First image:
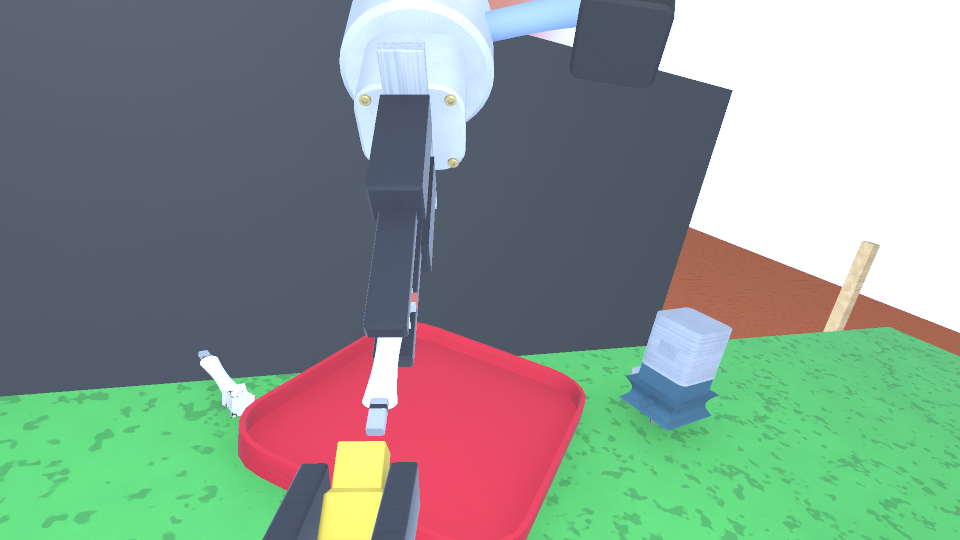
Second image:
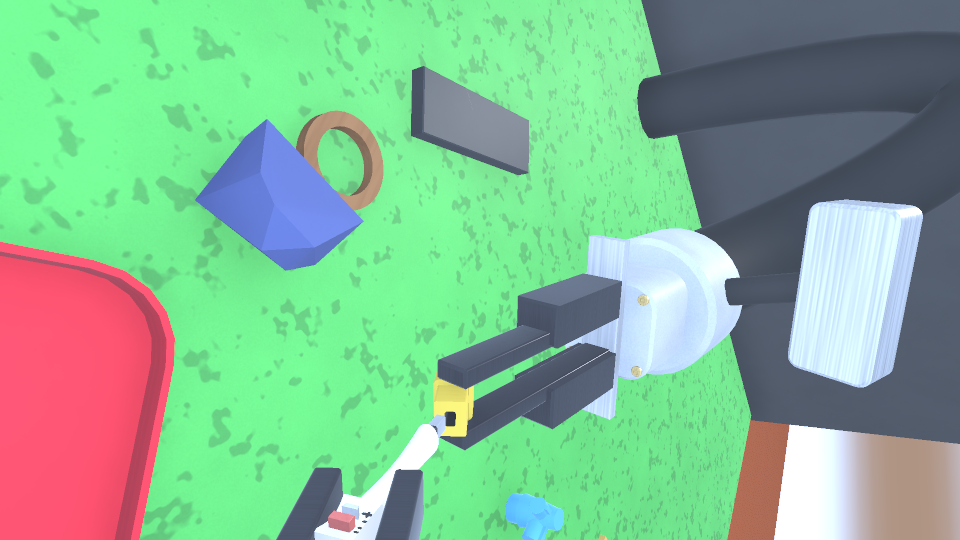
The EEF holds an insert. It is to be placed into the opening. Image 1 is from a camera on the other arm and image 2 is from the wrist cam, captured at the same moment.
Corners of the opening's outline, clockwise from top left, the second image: (444, 411), (455, 411), (455, 426), (444, 426)
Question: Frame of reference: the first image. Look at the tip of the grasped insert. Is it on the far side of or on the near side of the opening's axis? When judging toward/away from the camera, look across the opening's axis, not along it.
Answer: Far side
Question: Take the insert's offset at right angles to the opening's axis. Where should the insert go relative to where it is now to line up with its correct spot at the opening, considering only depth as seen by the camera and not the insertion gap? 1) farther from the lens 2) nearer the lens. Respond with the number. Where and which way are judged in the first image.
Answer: 2
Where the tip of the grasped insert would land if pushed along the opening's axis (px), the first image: (373, 451)
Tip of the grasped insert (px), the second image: (440, 422)
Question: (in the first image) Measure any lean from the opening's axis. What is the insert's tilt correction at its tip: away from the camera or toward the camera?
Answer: The tip needs 17° away from the camera.
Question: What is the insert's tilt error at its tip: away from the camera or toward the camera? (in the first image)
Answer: The tip is off by 17° toward the camera.
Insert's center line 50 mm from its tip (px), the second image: (355, 530)
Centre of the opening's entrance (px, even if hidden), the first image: (364, 448)
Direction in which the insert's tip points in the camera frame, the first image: [0.02, 0.60, -0.80]
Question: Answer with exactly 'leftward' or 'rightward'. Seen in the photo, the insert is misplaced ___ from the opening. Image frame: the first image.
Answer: rightward
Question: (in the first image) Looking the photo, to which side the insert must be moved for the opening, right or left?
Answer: Left
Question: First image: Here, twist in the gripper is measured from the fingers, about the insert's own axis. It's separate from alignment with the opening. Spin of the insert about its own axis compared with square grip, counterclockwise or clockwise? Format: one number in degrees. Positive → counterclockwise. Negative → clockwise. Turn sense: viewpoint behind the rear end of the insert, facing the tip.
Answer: 0
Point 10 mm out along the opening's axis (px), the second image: (447, 435)
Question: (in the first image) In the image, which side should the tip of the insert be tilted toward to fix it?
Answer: Right
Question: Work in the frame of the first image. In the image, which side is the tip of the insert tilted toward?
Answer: Left
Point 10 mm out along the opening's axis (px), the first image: (368, 411)
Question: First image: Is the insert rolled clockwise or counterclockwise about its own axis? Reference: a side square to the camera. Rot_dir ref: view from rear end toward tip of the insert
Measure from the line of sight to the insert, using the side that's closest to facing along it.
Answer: Clockwise
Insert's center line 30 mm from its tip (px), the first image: (387, 351)
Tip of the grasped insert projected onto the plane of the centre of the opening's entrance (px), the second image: (442, 413)
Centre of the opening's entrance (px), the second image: (450, 419)
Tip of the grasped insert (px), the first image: (375, 432)
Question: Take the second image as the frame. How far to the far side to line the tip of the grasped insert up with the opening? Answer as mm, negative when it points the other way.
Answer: 1.4
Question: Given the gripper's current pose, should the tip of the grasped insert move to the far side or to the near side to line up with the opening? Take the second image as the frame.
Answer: Far side
